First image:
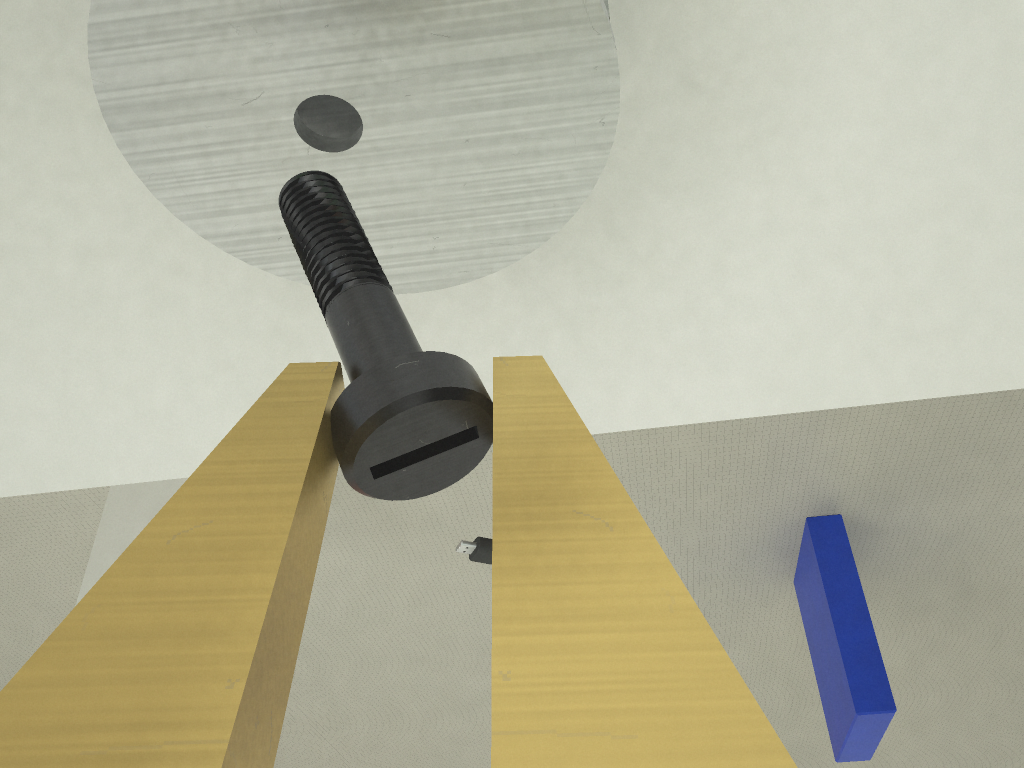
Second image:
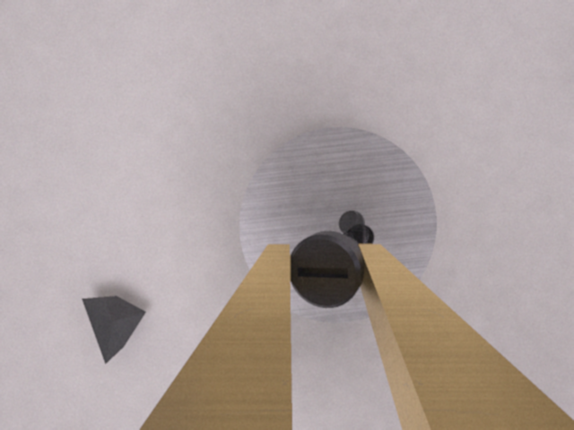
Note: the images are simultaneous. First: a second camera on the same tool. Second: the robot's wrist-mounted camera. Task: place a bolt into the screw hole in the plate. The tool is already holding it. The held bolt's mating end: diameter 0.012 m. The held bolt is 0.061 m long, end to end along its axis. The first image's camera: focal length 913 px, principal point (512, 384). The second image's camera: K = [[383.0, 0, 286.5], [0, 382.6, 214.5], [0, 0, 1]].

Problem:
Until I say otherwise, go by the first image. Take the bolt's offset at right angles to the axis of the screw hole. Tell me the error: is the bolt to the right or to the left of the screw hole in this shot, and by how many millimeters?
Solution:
To the left, 1.0 millimeters
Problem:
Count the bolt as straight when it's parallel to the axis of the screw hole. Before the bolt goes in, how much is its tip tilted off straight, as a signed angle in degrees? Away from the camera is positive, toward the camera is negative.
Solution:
+9°
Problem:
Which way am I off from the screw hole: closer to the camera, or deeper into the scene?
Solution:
Closer to the camera.
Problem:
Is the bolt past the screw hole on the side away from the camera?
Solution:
No
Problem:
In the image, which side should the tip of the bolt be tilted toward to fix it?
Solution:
Right
